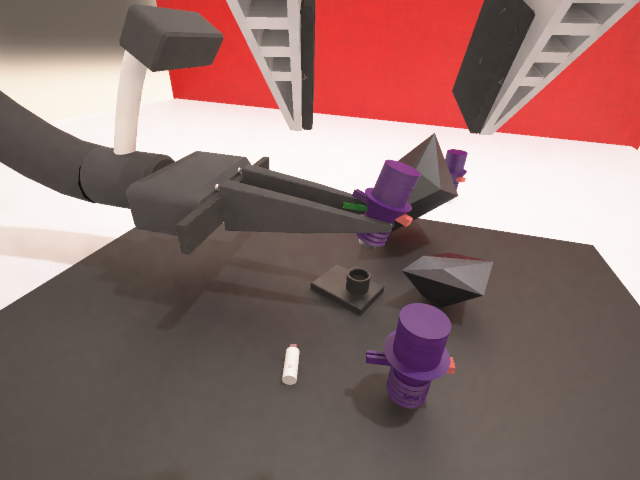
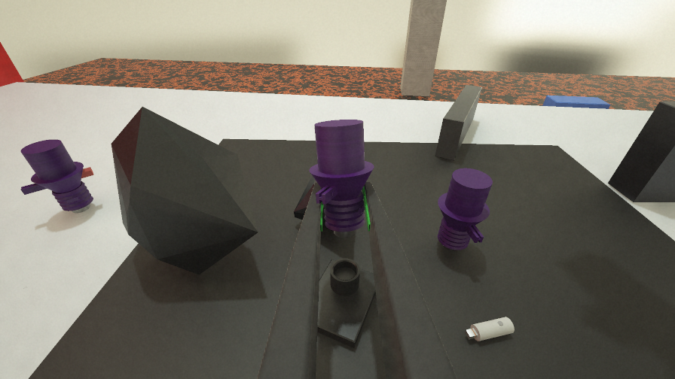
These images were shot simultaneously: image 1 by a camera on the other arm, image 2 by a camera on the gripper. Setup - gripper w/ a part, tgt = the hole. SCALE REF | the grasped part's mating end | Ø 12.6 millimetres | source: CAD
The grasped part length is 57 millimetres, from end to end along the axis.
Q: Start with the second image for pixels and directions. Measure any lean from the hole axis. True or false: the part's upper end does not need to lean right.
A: false
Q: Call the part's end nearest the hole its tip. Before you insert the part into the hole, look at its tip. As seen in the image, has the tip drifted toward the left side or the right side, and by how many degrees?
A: The right side, 4 degrees
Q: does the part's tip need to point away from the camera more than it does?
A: yes
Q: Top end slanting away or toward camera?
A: away
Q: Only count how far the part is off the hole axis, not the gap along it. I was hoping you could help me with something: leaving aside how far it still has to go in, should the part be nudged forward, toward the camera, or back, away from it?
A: forward
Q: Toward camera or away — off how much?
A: 3.4 mm away from the camera.
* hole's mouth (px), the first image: [358, 274]
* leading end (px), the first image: [367, 244]
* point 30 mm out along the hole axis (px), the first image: [362, 239]
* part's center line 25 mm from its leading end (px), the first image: [381, 213]
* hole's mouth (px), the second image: [345, 269]
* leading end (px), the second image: [345, 232]
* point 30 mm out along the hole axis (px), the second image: [345, 231]
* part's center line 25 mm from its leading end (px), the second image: [342, 188]
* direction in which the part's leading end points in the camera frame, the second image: [0.06, 0.94, 0.35]
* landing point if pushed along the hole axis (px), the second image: [344, 264]
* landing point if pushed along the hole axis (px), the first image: [363, 274]
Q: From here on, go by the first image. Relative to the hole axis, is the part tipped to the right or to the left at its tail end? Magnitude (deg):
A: 15 degrees right
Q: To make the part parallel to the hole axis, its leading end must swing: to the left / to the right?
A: right
